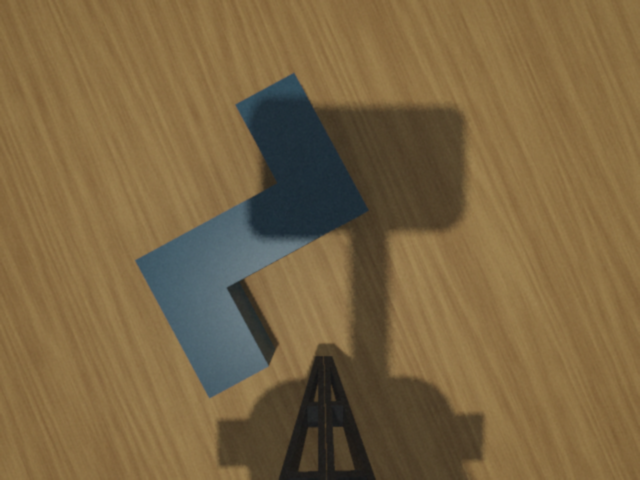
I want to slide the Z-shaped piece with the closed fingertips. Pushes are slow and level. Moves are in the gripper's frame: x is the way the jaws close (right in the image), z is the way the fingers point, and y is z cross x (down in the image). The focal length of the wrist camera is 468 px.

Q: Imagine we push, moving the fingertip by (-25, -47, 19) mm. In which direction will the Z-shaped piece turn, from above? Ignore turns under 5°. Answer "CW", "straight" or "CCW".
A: straight
